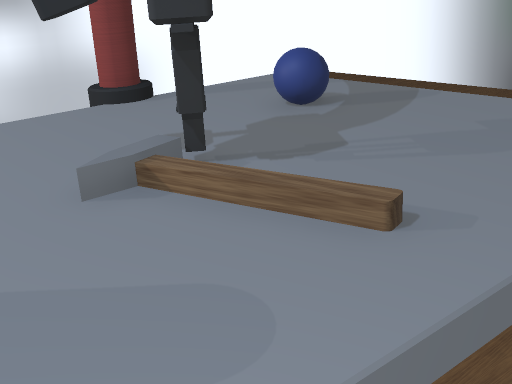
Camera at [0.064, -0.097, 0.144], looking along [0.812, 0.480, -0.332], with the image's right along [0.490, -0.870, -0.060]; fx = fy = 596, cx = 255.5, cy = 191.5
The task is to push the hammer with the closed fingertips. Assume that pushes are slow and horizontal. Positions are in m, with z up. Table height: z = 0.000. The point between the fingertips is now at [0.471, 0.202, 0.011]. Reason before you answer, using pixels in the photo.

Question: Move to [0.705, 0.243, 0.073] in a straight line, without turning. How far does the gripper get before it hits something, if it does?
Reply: Path of the gripper's tip: [195, 148] to [275, 43]
Height above the table: 0.011 m to 0.073 m
Nothing is in the way.
Answer: All the way
